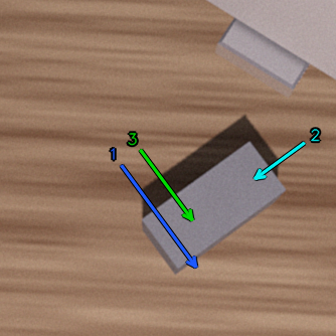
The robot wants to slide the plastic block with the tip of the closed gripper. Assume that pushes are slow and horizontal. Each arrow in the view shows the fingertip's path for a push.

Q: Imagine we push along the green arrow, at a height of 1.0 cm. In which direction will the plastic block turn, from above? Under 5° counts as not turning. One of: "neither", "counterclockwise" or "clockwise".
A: counterclockwise
